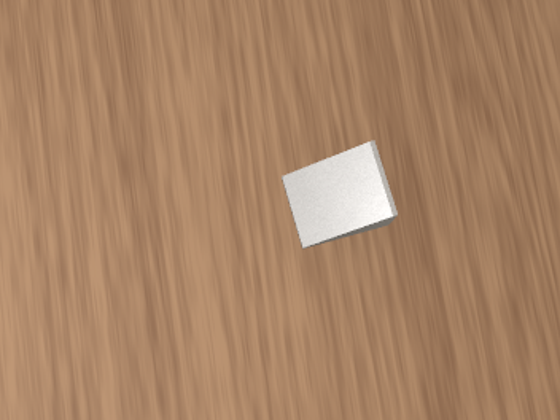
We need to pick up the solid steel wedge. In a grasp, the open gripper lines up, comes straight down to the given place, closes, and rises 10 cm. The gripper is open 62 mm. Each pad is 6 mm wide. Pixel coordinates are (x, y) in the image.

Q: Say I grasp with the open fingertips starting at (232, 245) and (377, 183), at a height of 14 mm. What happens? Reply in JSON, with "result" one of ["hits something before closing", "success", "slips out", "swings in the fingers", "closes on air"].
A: {"result": "hits something before closing"}
